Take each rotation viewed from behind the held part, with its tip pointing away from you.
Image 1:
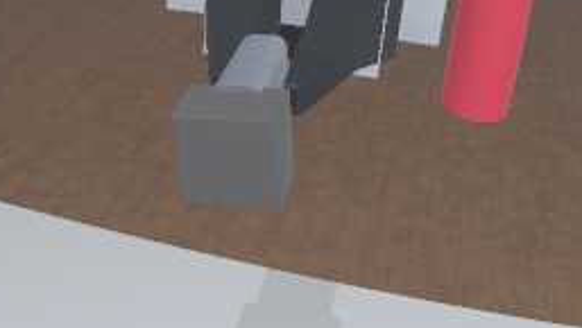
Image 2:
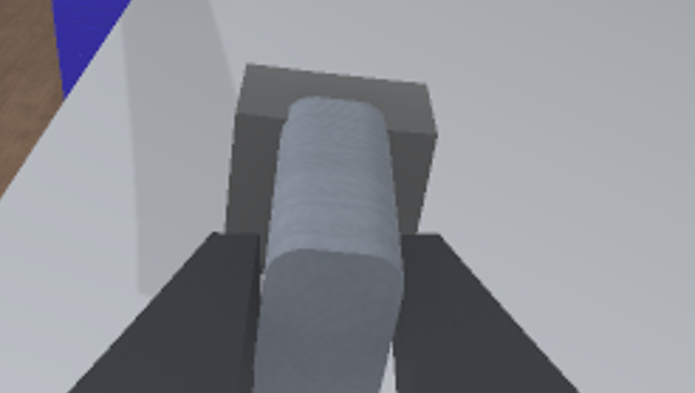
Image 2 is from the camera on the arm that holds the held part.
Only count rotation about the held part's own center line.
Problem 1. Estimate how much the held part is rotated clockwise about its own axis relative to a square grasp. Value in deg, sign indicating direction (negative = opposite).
+7

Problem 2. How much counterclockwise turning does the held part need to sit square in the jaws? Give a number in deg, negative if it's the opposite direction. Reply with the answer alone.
+7
